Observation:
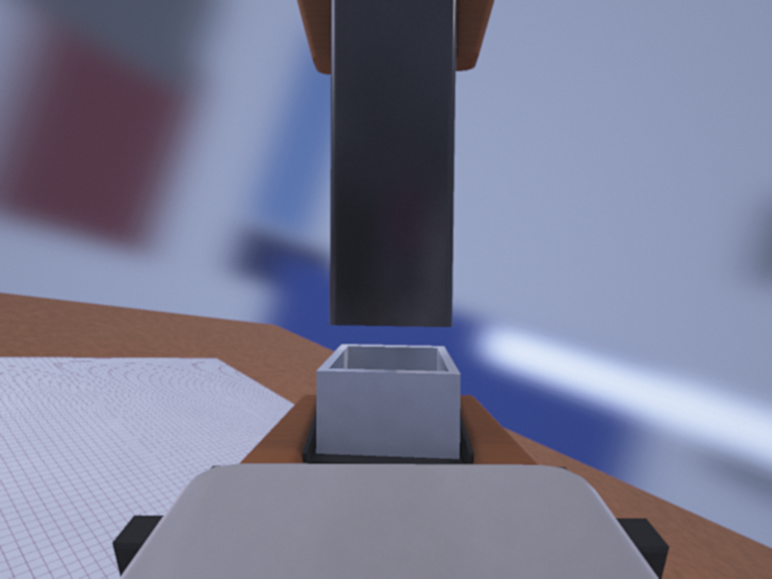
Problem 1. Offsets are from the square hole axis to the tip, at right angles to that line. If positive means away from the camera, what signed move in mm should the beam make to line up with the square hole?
+6.3 mm
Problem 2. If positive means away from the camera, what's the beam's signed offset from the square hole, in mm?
-6.3 mm
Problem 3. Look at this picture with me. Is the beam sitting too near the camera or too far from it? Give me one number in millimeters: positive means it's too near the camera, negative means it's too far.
+6.3 mm
